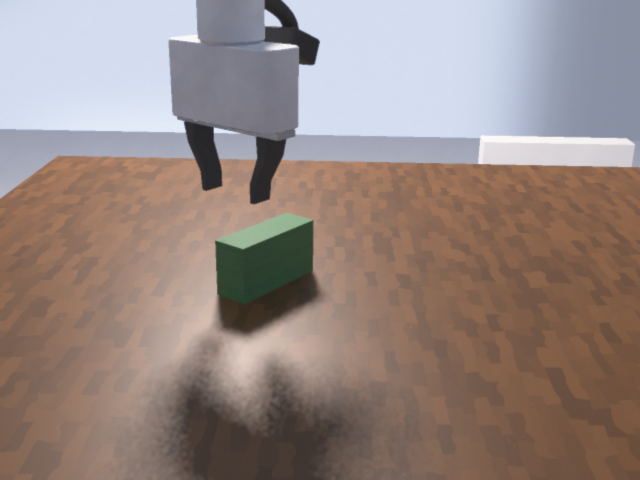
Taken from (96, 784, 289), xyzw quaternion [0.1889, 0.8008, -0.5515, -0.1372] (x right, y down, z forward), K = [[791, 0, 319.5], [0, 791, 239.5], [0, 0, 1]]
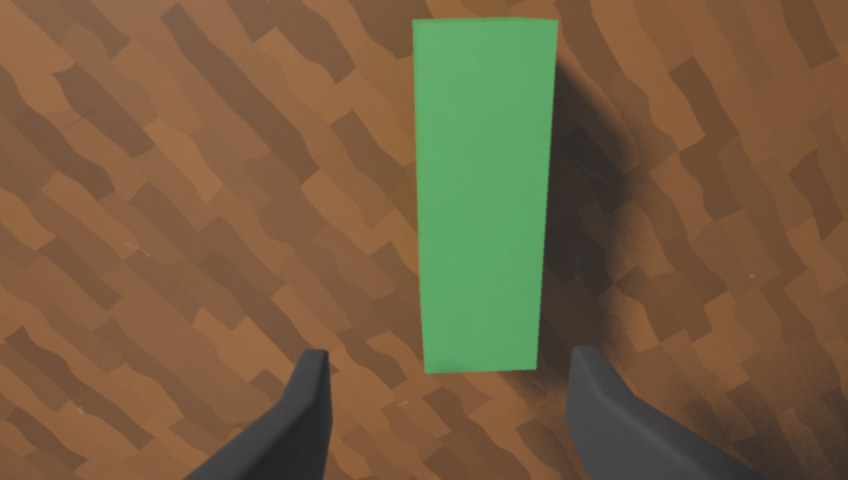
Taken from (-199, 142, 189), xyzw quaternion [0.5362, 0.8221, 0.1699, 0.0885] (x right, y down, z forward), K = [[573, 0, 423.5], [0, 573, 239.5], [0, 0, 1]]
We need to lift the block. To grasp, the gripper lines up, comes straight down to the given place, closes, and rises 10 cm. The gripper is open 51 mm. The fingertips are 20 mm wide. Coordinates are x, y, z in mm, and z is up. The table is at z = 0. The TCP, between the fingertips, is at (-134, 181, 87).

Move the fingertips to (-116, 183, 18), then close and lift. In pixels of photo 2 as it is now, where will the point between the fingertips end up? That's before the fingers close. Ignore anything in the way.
(415, 305)

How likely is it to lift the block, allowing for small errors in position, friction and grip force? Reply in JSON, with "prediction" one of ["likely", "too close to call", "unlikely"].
{"prediction": "unlikely"}

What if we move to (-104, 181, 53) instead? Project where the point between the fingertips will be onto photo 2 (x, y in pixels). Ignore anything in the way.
(396, 395)

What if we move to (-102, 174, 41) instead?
(374, 366)

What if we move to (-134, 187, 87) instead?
(477, 394)

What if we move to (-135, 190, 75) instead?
(485, 365)
